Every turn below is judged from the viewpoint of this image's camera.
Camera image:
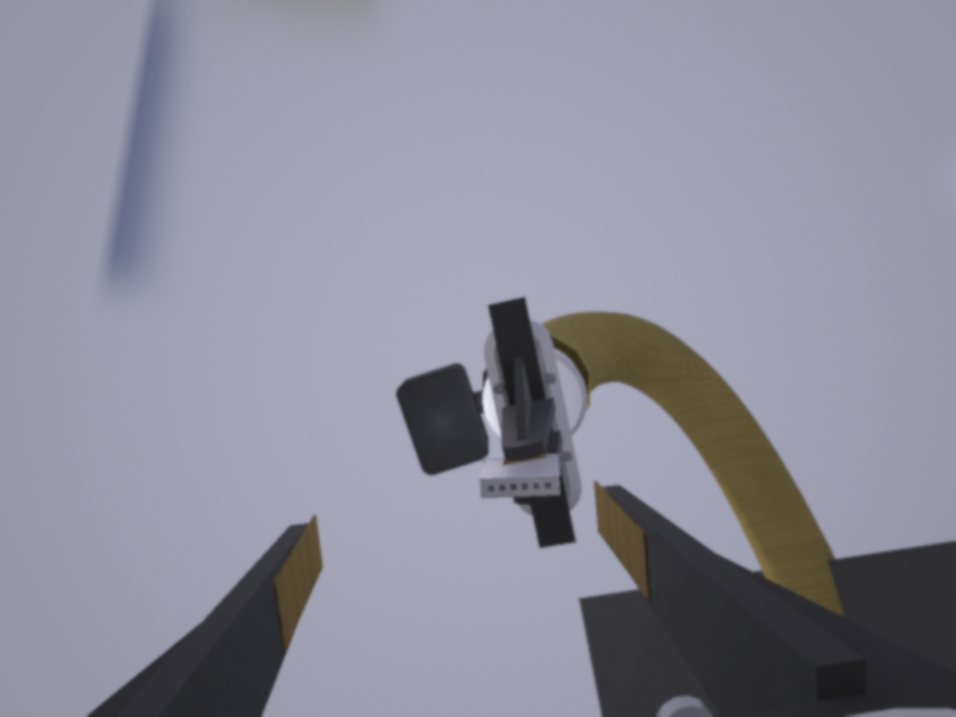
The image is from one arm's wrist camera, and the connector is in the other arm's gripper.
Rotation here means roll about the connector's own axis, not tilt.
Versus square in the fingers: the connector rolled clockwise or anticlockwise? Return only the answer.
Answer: clockwise

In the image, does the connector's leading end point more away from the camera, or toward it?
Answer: toward
